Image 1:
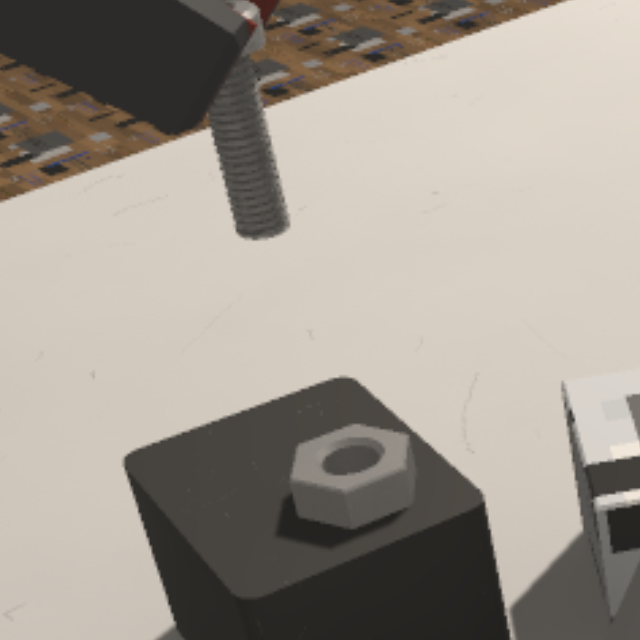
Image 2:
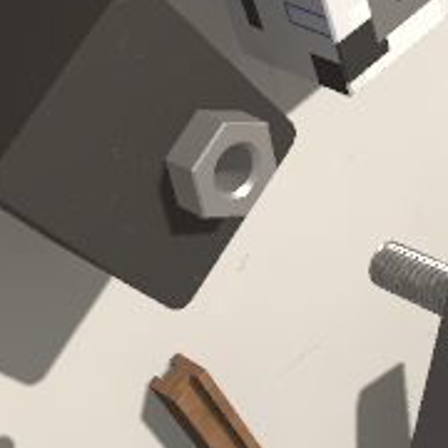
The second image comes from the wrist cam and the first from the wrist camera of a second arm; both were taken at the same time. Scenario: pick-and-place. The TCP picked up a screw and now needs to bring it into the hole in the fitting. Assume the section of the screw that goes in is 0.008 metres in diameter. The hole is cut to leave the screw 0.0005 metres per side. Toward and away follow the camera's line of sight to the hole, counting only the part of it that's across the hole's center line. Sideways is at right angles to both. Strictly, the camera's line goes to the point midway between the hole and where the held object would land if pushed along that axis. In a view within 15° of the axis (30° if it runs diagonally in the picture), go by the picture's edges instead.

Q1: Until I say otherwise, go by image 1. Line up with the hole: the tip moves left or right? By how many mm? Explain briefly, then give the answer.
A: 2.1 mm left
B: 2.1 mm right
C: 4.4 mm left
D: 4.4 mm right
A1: Tip at (263, 229), hole at (349, 455)
Gap along the axis ≈ 40.3 mm
Pushed straight in, it lands at (320, 457)
Its miss has a component of 28.5 px left
Scale that way ≈ 6.51 px/mm
Offset = 28.5 / 6.51 = 4.4 mm
=> D
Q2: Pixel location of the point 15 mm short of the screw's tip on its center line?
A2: (240, 132)
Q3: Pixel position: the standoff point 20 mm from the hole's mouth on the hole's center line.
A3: (323, 347)
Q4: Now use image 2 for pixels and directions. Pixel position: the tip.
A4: (384, 262)
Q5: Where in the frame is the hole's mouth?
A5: (237, 170)
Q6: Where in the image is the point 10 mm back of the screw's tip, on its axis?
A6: (431, 283)
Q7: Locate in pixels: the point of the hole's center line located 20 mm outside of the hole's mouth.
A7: (316, 208)
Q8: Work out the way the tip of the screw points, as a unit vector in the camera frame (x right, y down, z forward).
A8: [-0.78, -0.33, 0.53]
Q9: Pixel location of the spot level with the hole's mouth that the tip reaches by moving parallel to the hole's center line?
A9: (217, 181)
